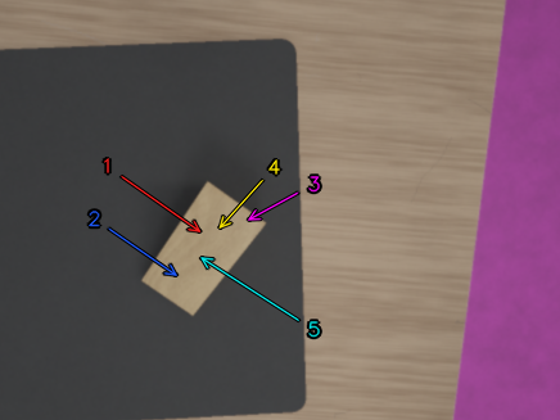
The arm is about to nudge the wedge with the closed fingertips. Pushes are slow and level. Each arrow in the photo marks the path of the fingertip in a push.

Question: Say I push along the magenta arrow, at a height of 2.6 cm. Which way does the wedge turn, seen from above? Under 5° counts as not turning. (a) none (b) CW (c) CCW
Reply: a

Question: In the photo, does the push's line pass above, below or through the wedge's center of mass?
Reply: Through it

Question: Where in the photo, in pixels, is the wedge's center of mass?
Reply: (209, 239)

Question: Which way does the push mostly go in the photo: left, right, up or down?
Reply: left

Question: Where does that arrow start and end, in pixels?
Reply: From (297, 193) to (249, 219)
